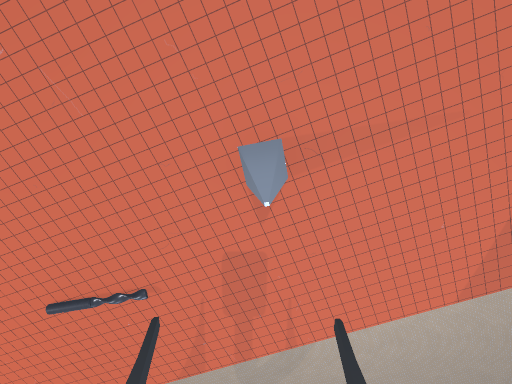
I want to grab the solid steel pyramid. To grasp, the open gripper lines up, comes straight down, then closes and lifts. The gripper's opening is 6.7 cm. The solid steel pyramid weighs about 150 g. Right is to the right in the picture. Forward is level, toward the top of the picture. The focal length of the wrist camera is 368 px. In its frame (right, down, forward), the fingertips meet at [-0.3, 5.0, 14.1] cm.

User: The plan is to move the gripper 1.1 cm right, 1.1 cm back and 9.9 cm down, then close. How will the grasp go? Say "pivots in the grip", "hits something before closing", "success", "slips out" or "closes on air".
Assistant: closes on air

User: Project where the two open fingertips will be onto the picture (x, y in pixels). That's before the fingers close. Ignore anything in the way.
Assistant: [212, 209] and [318, 211]
